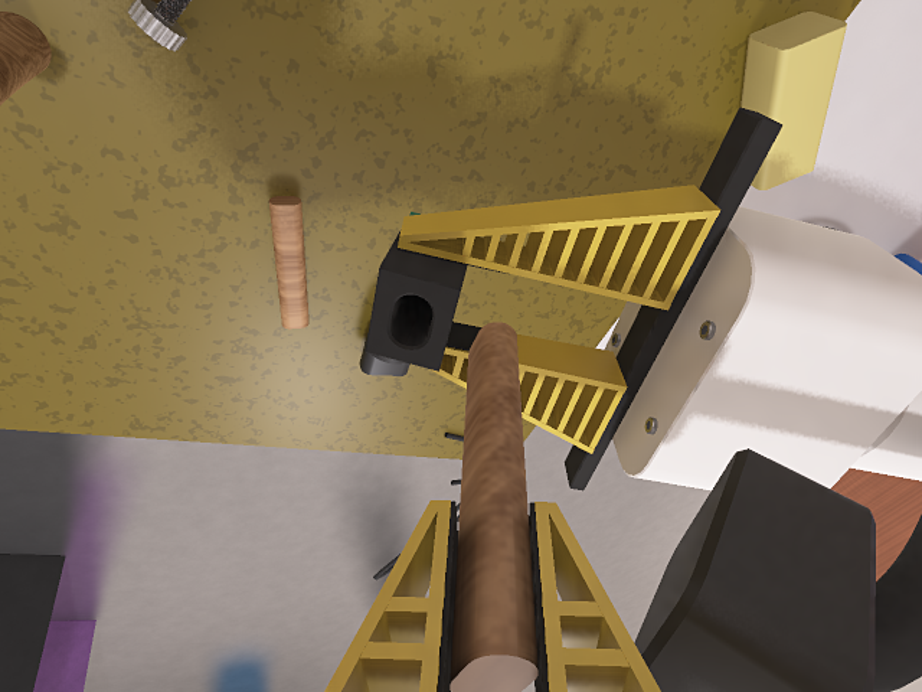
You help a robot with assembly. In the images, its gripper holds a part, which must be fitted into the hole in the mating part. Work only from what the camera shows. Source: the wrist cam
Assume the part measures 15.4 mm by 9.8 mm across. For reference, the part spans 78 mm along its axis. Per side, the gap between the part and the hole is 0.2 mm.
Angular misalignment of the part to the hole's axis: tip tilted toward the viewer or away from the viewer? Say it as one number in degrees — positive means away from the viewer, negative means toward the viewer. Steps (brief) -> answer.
Tip at [492, 346]
50 mm back along its center line: [492, 510]
If it were straight, that would be at [471, 500]
The difference has a component of 5.8 px away from the viewer
At about 3.84 px/mm, that's 5.8 / 3.84 = 1.5 mm
Its back end leans asin(1.5 / 50) = 2° that way, so its tip points toward the viewer
So: -2
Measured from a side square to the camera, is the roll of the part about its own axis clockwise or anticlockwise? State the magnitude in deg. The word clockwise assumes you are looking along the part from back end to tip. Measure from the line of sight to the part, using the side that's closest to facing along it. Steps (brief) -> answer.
Across its tip, its midline runs from [474, 339] to [510, 353]
Square to the camera, that would run from [473, 346] to [512, 346]
So it's rolled about 25° clockwise
So: 25 degrees clockwise
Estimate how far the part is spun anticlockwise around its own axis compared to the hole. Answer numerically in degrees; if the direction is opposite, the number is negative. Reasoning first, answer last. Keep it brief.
Across its tip, its midline runs from [474, 339] to [510, 353]
Matched to the hole, that would run from [473, 342] to [511, 350]
So it's rolled about 10° clockwise
So: -10
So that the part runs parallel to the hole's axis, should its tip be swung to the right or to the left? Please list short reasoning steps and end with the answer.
Tip at [492, 346]
50 mm back along its center line: [492, 510]
If it were straight, that would be at [471, 500]
The difference has a component of 24.0 px to the right
At about 5.61 px/mm, that's 24.0 / 5.61 = 4.3 mm
Its back end leans asin(4.3 / 50) = 5° that way, so its tip points to the left
So: Right
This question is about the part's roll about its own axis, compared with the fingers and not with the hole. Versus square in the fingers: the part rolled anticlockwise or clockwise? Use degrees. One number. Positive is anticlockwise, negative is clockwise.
-25
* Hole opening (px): [410, 322]
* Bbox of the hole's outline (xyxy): [389, 296, 432, 347]
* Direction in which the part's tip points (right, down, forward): [0.05, -0.59, 0.81]
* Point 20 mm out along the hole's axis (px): [393, 367]
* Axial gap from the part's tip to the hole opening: 4.1 mm
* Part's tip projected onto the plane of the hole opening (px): [493, 337]
